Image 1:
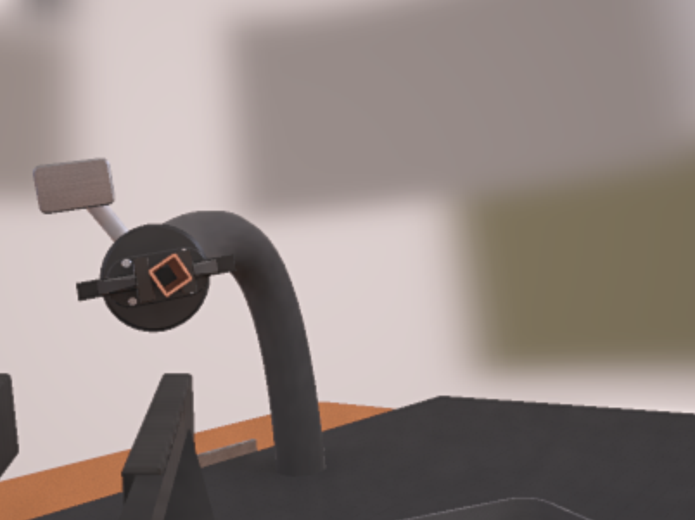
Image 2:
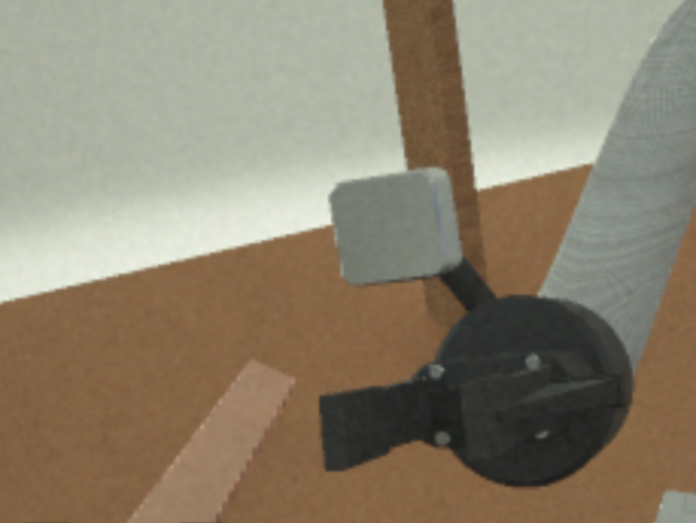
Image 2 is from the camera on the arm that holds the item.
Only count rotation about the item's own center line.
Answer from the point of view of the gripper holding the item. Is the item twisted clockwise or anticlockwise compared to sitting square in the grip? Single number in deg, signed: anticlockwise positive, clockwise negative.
-24.2

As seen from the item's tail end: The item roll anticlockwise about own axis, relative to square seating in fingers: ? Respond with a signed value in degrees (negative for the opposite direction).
-24.2

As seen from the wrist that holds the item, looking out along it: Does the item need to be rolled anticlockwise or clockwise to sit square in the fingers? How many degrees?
Anticlockwise, 24.2°
